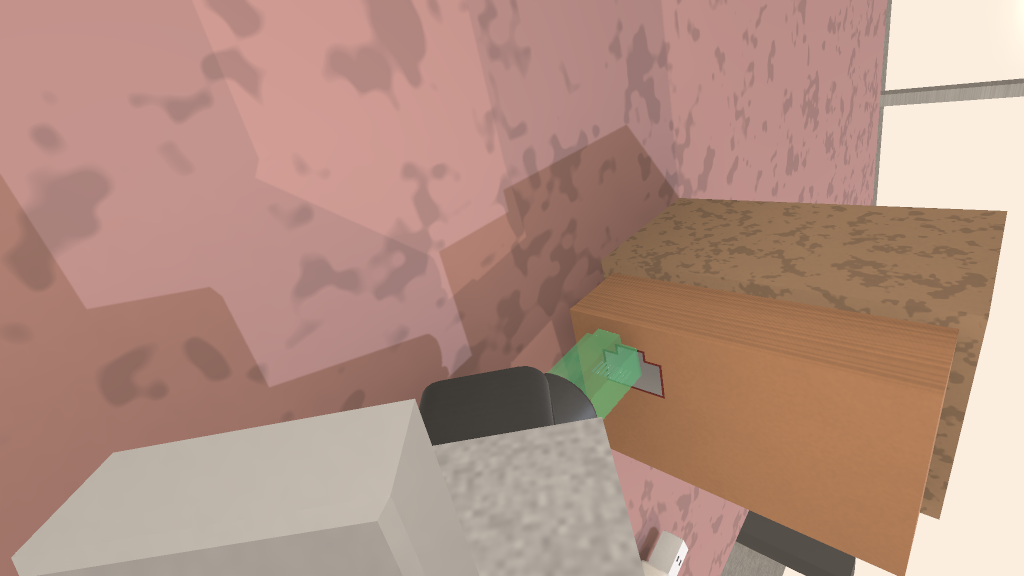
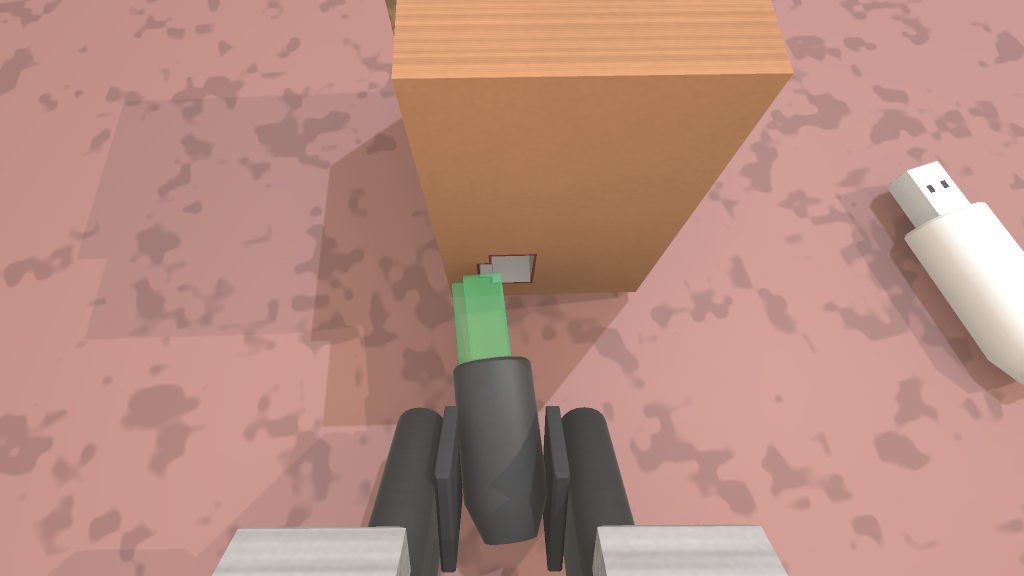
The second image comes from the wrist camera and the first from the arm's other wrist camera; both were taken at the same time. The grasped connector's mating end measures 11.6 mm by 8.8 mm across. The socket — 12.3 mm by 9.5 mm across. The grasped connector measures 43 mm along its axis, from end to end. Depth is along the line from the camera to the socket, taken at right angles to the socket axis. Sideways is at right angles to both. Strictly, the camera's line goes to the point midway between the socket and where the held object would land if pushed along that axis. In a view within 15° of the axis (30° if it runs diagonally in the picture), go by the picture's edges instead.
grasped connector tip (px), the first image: x=614, y=352
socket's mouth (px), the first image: x=632, y=372
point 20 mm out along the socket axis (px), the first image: x=575, y=437
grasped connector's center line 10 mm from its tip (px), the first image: x=584, y=384
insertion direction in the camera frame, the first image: [0.66, -0.47, 0.59]
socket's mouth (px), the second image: x=512, y=269
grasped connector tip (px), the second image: x=482, y=283
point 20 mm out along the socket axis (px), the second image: x=516, y=380
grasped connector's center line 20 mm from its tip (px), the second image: x=494, y=393
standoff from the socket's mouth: 1.6 mm
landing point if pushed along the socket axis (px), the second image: x=482, y=275
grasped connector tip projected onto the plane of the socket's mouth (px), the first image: x=618, y=348
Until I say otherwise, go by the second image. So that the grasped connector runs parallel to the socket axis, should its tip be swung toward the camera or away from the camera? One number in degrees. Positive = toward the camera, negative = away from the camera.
-3
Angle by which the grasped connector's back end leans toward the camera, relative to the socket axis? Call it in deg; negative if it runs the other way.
-3
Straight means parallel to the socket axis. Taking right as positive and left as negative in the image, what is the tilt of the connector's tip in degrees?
-5°
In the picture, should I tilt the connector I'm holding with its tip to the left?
No
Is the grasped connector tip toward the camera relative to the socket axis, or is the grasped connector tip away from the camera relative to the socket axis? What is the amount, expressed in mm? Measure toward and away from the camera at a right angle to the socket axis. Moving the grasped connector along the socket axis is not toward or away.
2.5 mm away
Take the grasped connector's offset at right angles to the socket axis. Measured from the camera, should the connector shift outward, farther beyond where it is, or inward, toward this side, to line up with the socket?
Inward
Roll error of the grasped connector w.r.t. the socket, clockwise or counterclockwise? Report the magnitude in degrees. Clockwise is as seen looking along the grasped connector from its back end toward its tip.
0 deg
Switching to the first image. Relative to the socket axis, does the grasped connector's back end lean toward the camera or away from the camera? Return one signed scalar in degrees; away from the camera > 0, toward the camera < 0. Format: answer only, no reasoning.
+6
